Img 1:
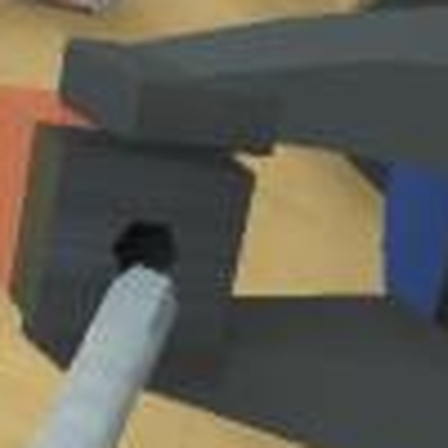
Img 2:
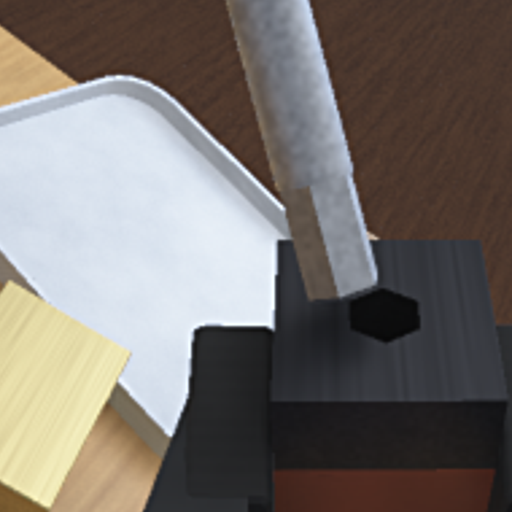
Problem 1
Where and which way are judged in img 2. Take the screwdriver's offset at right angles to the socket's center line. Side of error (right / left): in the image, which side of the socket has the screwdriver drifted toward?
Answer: Left
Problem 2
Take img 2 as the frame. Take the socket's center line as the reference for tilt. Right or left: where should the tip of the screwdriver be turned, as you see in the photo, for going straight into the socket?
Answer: left
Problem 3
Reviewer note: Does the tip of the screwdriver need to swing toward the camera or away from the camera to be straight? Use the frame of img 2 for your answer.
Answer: The tip needs to swing 30° away from the camera.
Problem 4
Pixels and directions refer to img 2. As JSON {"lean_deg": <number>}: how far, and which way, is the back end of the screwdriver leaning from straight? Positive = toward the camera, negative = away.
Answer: {"lean_deg": -30}
